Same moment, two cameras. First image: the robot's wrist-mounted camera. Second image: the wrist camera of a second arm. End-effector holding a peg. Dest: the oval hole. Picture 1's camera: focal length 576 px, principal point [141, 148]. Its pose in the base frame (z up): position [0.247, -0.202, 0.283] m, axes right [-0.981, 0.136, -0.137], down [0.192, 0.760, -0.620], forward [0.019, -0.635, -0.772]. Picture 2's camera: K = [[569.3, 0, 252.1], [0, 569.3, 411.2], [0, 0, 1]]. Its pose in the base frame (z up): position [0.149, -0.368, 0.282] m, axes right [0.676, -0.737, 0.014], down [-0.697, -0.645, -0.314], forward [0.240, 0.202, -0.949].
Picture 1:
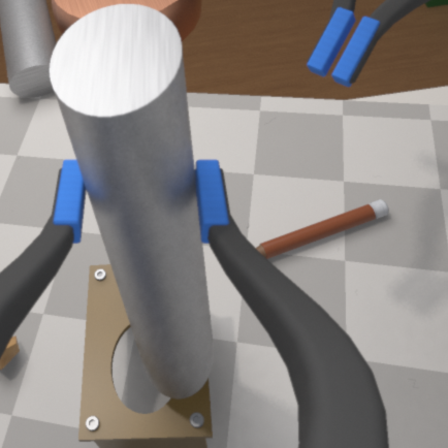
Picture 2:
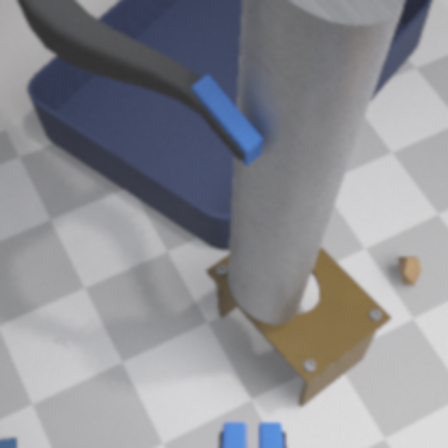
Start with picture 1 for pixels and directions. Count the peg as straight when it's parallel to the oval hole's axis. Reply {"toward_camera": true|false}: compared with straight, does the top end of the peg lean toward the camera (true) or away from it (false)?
{"toward_camera": false}

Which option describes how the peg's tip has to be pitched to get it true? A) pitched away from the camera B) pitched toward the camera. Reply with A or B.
A

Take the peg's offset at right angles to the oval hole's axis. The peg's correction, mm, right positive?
-14.1 mm

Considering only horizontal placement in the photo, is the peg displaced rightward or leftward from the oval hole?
It's displaced rightward.

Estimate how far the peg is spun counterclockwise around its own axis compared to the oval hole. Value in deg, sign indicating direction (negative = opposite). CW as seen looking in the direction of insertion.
0

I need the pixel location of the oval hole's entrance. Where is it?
[145, 363]

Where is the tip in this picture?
[177, 349]

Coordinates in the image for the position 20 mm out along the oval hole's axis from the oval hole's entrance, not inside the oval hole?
[138, 346]

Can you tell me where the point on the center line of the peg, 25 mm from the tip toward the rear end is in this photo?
[171, 319]

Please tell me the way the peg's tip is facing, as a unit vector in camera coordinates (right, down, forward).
[0.14, 0.68, 0.72]

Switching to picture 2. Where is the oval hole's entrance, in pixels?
[284, 280]

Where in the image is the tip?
[264, 287]

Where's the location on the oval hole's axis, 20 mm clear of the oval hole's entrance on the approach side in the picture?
[287, 256]

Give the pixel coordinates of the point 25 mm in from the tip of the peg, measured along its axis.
[269, 259]

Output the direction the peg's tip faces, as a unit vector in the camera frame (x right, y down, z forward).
[-0.07, 0.25, 0.97]

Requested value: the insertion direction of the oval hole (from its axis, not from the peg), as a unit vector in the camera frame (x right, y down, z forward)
[-0.01, 0.31, 0.95]

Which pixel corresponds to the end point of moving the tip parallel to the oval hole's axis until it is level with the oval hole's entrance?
[263, 299]

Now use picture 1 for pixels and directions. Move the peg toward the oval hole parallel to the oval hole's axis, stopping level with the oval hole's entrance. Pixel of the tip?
[179, 358]

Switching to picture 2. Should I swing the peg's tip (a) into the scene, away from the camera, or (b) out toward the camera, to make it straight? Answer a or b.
b

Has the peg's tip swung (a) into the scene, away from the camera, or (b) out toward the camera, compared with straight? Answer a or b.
a
